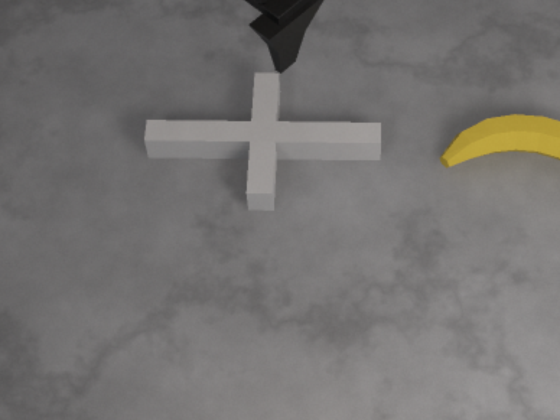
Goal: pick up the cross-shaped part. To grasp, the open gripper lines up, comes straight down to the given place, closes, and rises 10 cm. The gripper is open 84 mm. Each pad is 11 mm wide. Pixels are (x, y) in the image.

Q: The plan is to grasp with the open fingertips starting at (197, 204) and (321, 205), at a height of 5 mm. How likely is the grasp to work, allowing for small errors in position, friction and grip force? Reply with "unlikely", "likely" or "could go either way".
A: likely
